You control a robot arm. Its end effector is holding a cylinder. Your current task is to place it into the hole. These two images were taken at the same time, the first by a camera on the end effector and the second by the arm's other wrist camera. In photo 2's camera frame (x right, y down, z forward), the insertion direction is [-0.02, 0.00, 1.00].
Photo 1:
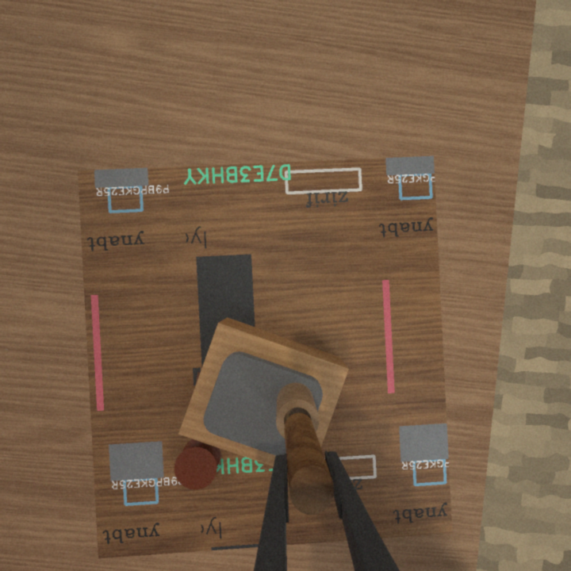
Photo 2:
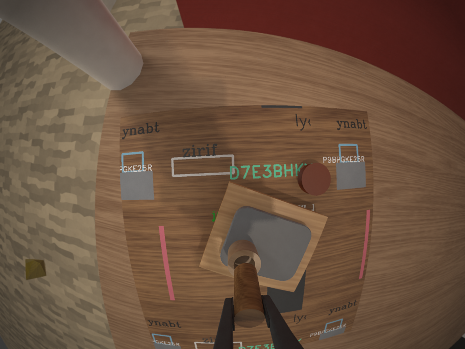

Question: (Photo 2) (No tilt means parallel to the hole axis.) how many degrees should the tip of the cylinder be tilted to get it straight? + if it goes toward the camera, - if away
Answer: -7°
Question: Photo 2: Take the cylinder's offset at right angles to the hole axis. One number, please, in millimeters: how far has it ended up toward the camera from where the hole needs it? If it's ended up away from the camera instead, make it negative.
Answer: -1.4 mm
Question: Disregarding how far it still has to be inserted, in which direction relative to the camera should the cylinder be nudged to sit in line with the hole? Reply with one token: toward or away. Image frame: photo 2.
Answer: toward
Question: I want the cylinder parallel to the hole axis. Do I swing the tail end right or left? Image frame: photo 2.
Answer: Right
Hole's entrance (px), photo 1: (297, 421)
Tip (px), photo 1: (298, 428)
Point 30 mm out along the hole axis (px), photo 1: (301, 453)
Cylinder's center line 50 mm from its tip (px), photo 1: (310, 486)
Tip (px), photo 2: (245, 272)
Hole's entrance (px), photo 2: (244, 265)
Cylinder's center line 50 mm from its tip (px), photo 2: (249, 316)
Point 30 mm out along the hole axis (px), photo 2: (247, 282)
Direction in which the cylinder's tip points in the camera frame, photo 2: [0.01, -0.12, 0.99]
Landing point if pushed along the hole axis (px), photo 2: (244, 266)
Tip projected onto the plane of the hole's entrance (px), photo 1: (297, 419)
